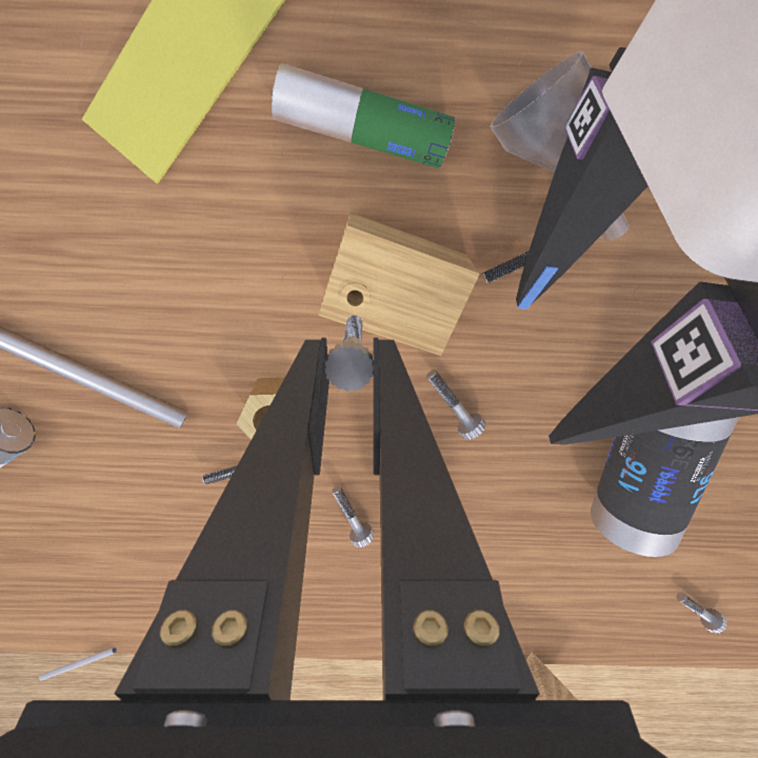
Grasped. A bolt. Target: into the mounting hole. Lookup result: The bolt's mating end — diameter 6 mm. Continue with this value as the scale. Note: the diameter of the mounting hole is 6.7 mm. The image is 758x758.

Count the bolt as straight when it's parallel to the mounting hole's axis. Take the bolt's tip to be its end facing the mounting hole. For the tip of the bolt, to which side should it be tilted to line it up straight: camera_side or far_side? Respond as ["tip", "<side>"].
["tip", "camera_side"]
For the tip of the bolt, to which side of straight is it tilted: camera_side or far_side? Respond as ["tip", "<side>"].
["tip", "far_side"]
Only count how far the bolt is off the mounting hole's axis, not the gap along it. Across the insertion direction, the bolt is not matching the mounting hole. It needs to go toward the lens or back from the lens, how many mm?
Toward the lens, 3.4 mm.
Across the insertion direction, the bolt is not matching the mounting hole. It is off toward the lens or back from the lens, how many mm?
Back from the lens, 3.4 mm.
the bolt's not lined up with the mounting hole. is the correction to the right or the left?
to the left
